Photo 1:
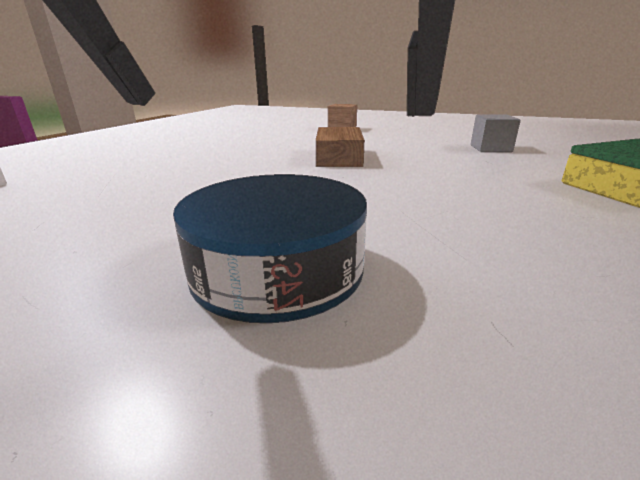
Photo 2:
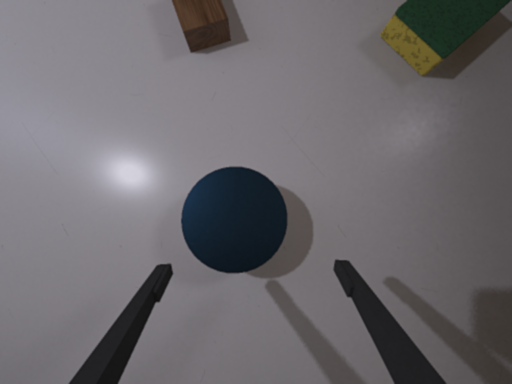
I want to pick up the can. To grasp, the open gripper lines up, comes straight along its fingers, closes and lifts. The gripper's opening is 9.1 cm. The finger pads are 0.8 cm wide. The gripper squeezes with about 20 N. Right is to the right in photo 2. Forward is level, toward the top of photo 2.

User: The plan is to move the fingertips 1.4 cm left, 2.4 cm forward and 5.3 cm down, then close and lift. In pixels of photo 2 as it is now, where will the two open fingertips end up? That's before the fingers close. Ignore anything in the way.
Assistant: (181, 223) and (290, 221)

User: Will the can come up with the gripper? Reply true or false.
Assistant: true

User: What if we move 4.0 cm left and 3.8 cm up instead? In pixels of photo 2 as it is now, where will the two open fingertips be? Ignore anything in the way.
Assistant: (25, 291) and (269, 285)

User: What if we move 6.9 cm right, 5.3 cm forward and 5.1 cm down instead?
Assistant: (281, 189) and (387, 187)

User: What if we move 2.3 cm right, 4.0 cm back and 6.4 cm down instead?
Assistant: (226, 300) and (333, 297)

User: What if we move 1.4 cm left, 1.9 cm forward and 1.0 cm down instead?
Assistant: (158, 232) and (304, 230)

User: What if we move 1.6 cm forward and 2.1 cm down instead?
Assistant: (186, 236) and (320, 233)

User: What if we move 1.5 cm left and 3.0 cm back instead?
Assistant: (140, 327) and (308, 322)

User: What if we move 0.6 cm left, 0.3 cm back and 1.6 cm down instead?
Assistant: (172, 267) and (315, 264)

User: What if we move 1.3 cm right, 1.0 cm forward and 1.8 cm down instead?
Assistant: (203, 246) and (341, 243)
